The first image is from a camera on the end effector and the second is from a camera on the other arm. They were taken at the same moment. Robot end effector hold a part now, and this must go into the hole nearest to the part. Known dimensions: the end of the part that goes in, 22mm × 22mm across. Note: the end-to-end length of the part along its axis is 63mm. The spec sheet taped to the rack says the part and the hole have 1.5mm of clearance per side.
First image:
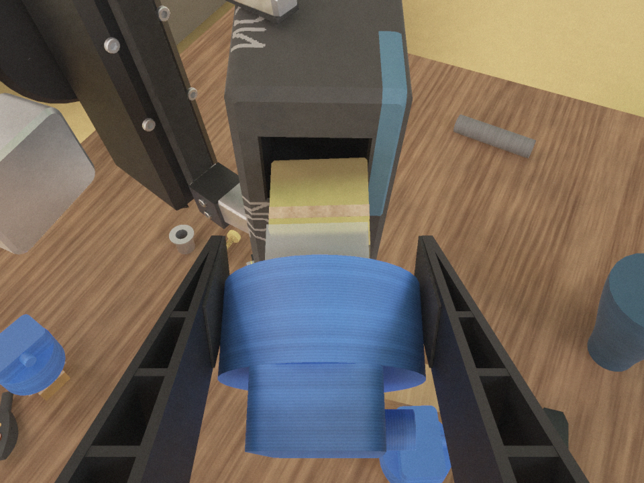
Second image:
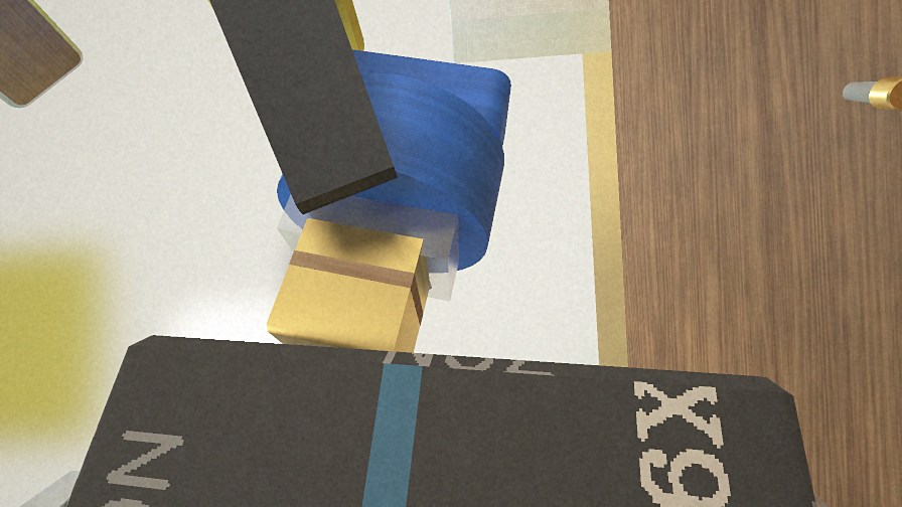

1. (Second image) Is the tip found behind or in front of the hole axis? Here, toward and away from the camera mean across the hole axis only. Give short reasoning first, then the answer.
The second image: tip at (341, 359), hole at (334, 371)
The first image: tip at (322, 181), hole at (314, 172)
Let g be the gap along the axis, d the offset away from the second image's camera, and s the offset to the right in the second image
s ≈ 0.8 mm
In the second image it looks 2.3 mm out along the axis: 0.98 g - 0.18 d = 2.3
In the first image it looks 2.0 mm across the axis (right is positive): 0.94 d + 0.34 s = 2.0
Solving: g = 2.7 mm, d = 1.8 mm
Answer: behind

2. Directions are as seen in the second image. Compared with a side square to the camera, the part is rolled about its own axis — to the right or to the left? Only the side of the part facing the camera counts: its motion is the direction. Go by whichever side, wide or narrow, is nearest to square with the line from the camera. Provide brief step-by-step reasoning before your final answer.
Across its tip, its midline runs from (288, 348) to (396, 371)
Square to the camera, that would run from (285, 344) to (396, 374)
So it's rolled about 16° to the left
Answer: left

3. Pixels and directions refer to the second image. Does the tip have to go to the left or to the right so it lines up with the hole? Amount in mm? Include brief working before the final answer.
Tip at (341, 359), hole at (334, 371)
Gap along the axis ≈ 2.7 mm
Pushed straight in, it lands at (338, 374)
Its miss has a component of 4.6 px to the right
Scale that way ≈ 5.66 px/mm
Offset = 4.6 / 5.66 = 0.8 mm
Answer: 0.8 mm left

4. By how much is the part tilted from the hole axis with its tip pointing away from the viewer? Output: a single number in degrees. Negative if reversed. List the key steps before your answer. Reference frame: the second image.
Tip at (341, 359)
50 mm back along its center line: (408, 144)
If it were straight, that would be at (383, 143)
The difference has a component of 5.5 px toward the viewer
At about 2.74 px/mm, that's 5.5 / 2.74 = 2.0 mm
Its back end leans asin(2.0 / 50) = 2° that way, so its tip points away from the viewer
Answer: +2

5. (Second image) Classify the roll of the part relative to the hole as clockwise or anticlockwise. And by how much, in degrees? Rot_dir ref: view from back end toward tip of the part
5° anticlockwise

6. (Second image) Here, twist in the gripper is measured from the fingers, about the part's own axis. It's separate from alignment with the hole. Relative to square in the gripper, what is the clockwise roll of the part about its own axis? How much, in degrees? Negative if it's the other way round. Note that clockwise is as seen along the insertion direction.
-4

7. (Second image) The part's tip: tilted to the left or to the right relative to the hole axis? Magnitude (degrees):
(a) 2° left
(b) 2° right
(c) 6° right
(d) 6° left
d

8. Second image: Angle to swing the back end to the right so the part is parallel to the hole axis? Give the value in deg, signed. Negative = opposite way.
-6
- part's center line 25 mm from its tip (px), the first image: (322, 276)
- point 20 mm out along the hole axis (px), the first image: (313, 241)
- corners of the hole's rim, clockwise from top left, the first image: (260, 138), (369, 140), (360, 200), (267, 199)
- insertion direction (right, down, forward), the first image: [0.00, -0.87, 0.50]
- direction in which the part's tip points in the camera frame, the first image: [0.00, -0.92, 0.39]
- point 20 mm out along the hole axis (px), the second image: (354, 269)
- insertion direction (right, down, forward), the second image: [-0.10, 0.90, -0.43]
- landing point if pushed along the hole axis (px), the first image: (322, 172)

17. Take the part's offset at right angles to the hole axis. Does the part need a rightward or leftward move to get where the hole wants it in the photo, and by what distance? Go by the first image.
Leftward, 2.0 mm
